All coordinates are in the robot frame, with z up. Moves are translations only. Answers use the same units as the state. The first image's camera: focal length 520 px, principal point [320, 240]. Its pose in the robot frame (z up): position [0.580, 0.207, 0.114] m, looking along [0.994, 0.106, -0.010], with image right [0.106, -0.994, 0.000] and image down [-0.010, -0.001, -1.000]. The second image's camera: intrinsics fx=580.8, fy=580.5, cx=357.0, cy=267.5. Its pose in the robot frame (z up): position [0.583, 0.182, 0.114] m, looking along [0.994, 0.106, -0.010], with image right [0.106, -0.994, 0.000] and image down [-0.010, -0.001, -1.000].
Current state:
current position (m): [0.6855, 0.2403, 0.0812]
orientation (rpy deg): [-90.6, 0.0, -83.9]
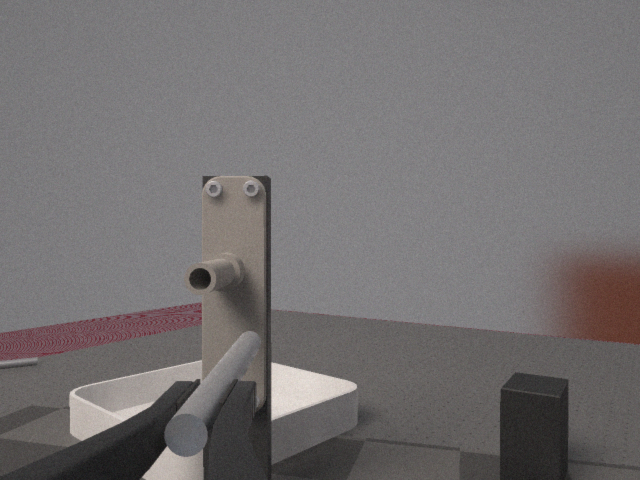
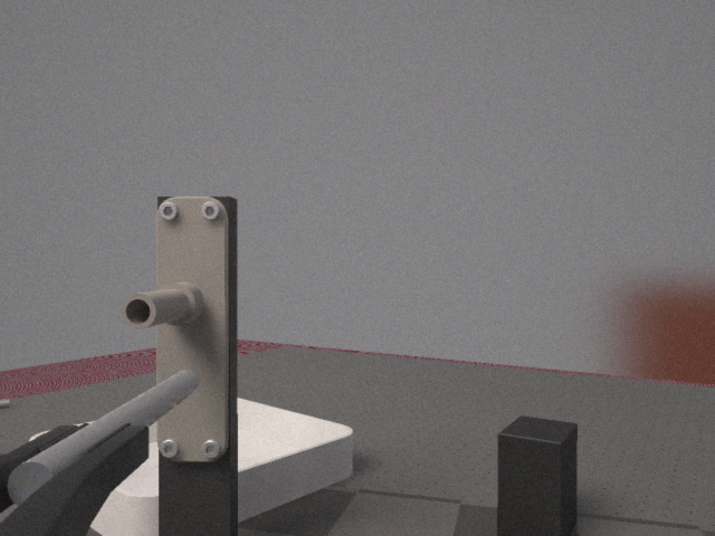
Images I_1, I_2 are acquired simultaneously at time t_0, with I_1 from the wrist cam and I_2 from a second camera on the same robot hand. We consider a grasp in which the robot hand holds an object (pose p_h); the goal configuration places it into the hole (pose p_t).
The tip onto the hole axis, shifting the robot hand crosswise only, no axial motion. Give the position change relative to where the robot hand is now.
[-0.0011, 0.0186, 0.0182]
